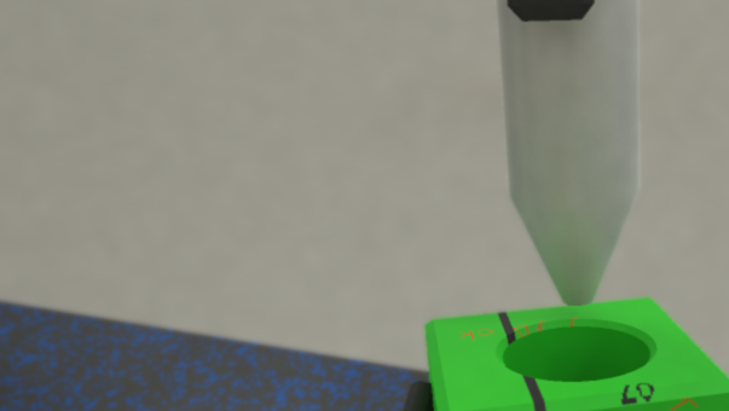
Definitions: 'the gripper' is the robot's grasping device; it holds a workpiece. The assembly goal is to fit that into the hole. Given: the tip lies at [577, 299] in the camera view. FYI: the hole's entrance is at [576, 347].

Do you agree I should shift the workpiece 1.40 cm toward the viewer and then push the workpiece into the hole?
No. Swing the workpiece's back end 2° away from the viewer, pivoting on its tip. Then make that move, and guide it straight in.
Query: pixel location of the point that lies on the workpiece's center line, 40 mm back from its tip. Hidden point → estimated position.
[569, 52]
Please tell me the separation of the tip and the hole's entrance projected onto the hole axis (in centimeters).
0.28 cm
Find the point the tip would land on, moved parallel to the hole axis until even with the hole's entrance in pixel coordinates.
[578, 315]
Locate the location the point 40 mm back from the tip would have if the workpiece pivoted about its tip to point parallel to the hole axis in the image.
[571, 51]
